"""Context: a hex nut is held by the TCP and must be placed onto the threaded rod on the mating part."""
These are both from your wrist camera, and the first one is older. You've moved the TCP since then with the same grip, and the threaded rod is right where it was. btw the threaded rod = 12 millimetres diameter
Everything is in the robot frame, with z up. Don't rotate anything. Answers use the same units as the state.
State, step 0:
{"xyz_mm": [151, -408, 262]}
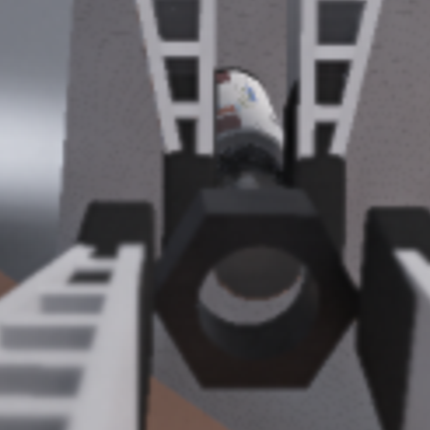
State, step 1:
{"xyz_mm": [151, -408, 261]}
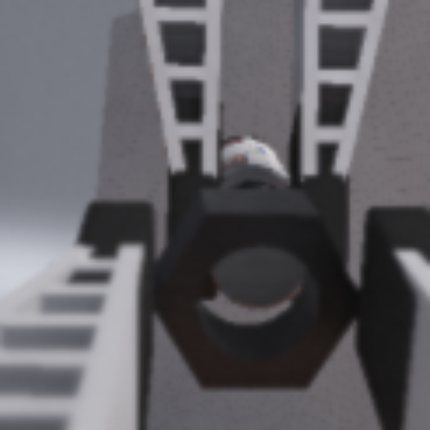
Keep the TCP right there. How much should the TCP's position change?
[0, 0, 0]
